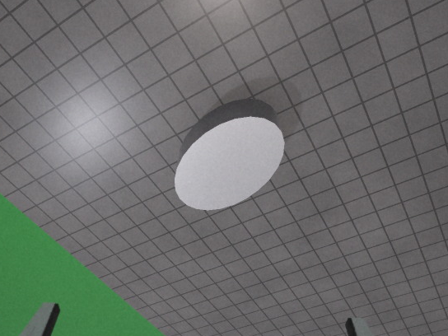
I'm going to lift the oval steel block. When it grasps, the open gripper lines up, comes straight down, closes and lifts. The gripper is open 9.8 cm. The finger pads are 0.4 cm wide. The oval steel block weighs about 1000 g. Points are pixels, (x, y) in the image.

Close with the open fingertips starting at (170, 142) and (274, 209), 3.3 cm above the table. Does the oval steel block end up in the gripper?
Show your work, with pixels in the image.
Way in: clear.
Between the pads: nothing. They close 0.6 cm short of it.
Answer: No.
